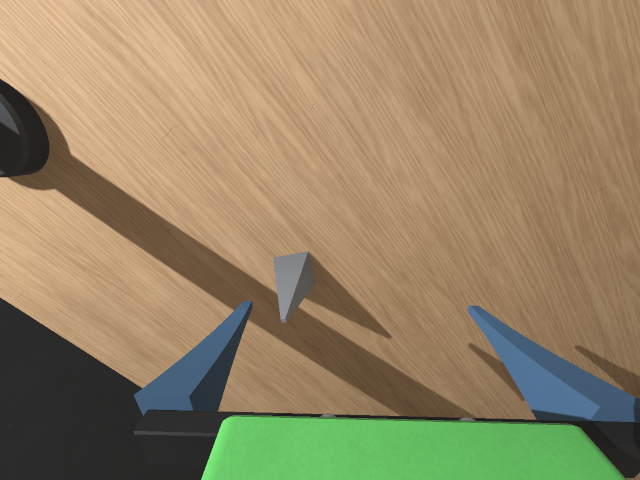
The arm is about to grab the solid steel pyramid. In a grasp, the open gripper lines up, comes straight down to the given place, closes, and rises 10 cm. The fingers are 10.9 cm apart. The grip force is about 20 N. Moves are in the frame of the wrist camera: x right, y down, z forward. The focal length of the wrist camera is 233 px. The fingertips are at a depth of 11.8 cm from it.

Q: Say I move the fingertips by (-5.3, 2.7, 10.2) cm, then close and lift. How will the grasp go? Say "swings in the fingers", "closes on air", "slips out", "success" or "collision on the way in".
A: success

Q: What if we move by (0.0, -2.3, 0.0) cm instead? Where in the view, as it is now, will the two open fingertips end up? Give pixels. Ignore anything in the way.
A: (252, 258) and (468, 262)
